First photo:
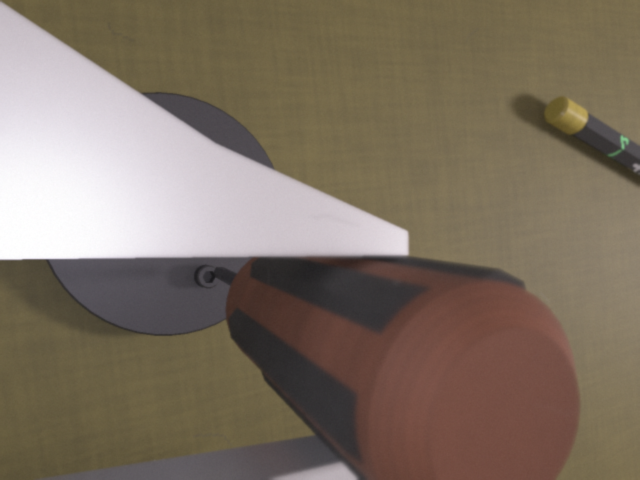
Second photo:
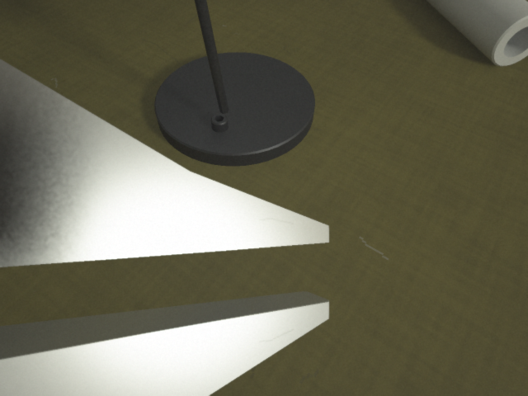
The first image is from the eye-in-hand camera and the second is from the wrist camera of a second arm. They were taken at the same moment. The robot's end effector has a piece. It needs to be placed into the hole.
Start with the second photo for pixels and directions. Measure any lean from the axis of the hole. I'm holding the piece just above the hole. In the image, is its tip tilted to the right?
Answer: Yes
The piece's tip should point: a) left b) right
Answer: a
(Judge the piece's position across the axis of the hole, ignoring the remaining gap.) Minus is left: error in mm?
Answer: 2 mm
